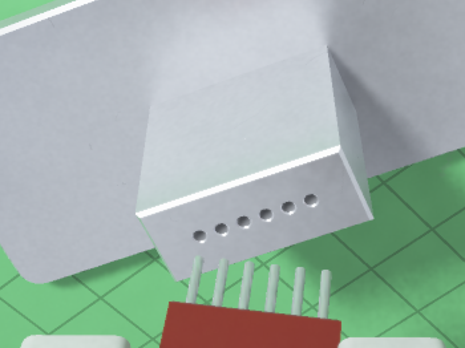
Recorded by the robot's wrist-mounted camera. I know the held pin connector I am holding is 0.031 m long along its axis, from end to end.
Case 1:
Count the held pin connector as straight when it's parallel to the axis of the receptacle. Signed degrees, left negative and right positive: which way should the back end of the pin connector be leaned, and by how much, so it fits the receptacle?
+8°
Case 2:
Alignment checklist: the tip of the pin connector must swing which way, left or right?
left
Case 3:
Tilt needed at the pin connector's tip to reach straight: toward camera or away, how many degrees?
Away, 11°
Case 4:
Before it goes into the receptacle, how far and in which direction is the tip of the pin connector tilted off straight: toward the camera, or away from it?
11° toward the camera
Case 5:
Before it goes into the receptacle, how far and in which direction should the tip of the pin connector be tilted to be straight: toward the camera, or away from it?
11° away from the camera
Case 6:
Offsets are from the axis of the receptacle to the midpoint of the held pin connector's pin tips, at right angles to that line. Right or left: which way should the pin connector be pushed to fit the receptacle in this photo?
It should be pushed to the left.
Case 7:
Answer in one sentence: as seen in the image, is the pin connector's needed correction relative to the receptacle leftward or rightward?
Its needed correction is leftward.
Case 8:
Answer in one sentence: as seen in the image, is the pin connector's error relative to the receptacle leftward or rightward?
Its error is rightward.
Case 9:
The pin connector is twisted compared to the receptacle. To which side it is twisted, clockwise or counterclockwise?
Clockwise
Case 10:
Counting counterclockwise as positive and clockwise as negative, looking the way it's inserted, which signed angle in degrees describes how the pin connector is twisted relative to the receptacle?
-23°
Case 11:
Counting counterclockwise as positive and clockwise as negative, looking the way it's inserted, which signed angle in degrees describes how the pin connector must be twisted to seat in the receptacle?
23°
